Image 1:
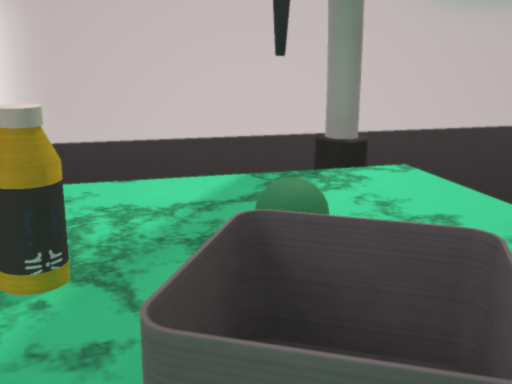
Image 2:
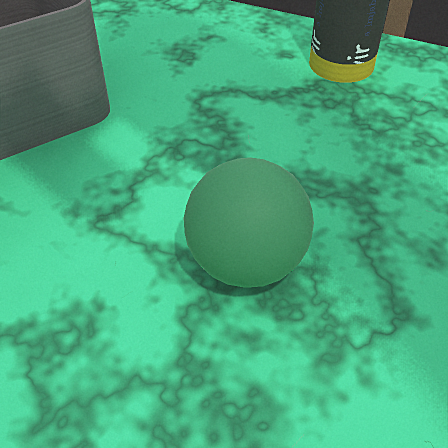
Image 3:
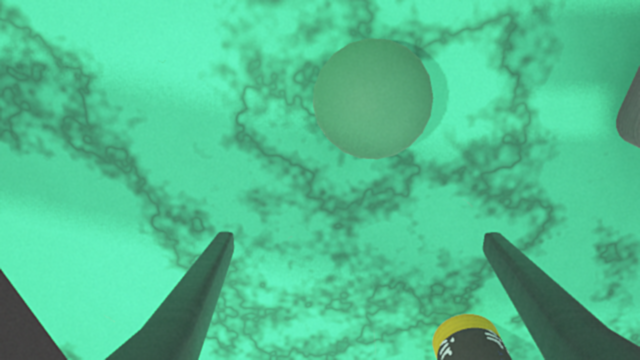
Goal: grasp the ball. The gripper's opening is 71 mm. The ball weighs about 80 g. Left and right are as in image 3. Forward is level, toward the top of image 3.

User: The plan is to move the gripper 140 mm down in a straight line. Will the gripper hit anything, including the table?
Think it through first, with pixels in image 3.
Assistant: Path of the gripper's tip: (358, 241) to (341, 118)
Height above the table: 163 mm to 23 mm
After 109 mm, a finger hits the ball at (414, 130).
Answer: Yes
